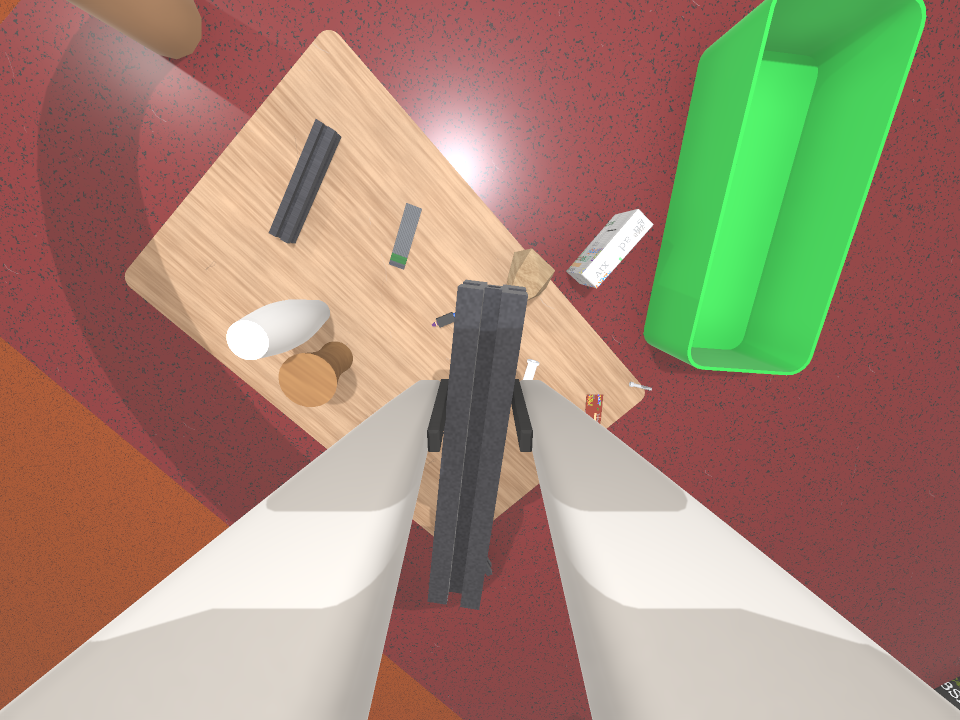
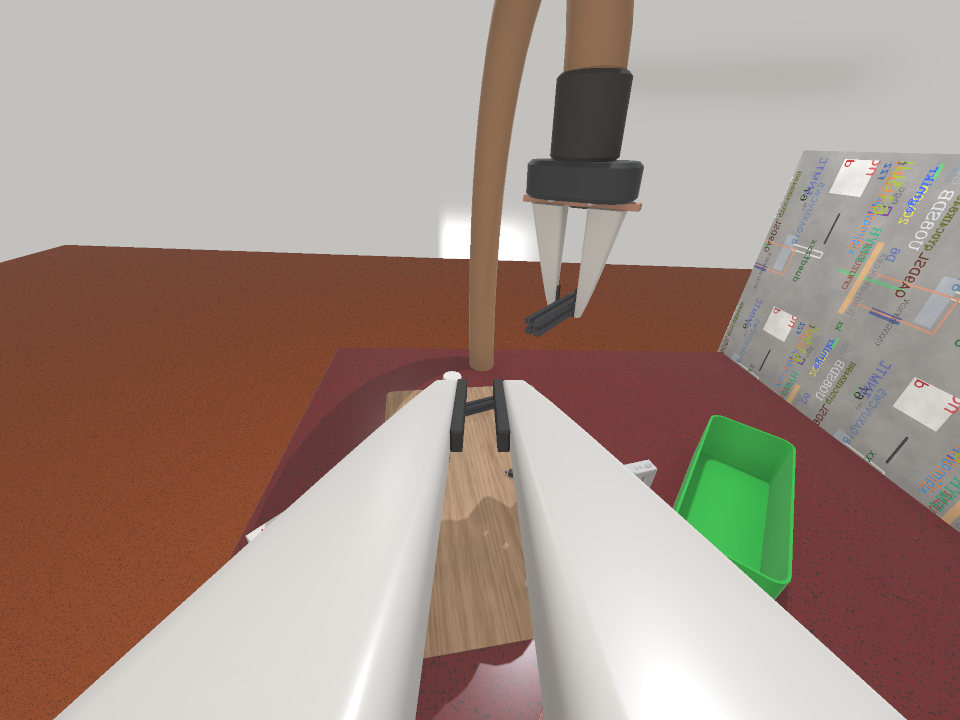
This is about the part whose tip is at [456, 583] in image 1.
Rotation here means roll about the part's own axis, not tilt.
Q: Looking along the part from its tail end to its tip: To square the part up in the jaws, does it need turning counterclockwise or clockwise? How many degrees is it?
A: Counterclockwise, 4.5 degrees

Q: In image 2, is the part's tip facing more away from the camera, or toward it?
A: Toward
